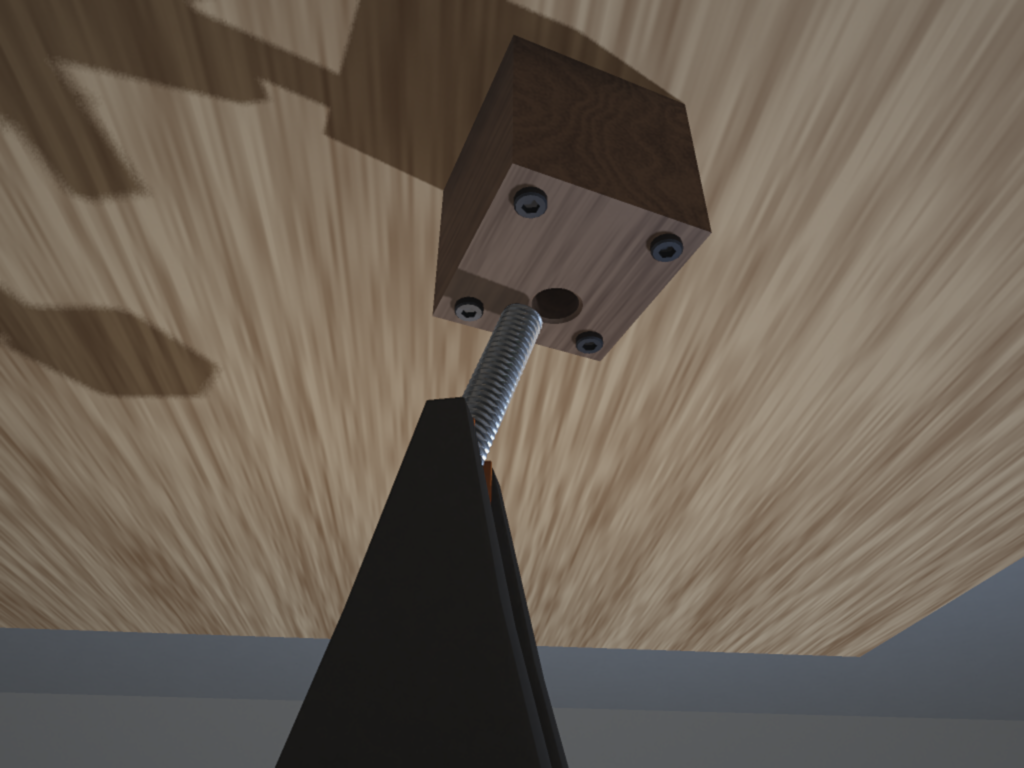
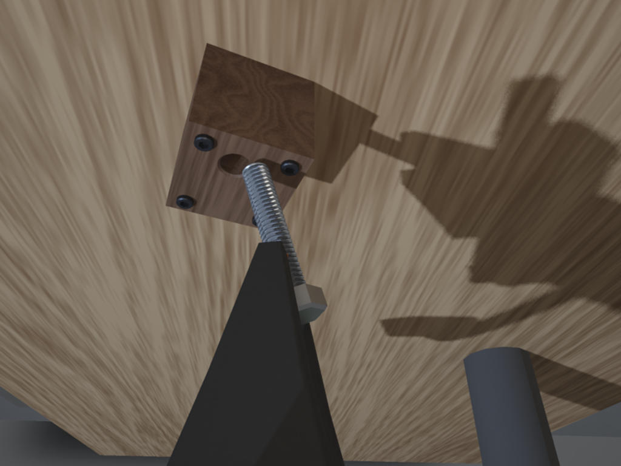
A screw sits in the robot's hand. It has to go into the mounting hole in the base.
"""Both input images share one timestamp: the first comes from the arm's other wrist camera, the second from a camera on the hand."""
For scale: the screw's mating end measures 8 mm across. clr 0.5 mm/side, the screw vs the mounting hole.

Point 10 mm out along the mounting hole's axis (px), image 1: [556, 348]
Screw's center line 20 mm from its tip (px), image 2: [272, 227]
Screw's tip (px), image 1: [522, 318]
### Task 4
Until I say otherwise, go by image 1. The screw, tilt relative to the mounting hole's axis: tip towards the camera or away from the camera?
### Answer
Away
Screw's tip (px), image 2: [255, 170]
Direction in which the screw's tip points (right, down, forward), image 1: [0.30, -0.71, 0.63]
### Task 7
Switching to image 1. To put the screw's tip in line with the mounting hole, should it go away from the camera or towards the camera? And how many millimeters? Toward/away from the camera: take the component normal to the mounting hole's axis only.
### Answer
0 mm
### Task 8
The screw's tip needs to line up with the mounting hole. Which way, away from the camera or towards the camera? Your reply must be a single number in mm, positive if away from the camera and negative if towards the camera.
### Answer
0
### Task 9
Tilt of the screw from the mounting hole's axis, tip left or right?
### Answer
Right
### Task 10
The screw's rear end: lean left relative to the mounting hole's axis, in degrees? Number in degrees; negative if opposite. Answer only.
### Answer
17.2
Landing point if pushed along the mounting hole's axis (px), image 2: [255, 164]
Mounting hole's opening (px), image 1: [555, 306]
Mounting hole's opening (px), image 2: [235, 166]
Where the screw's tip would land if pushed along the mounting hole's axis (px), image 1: [522, 308]
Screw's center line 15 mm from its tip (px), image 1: [497, 374]
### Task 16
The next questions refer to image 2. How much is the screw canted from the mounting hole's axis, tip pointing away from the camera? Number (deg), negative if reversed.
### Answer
-2.4
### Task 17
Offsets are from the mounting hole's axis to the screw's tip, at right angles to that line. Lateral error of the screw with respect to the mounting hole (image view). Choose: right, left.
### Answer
Right
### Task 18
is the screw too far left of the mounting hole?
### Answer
no
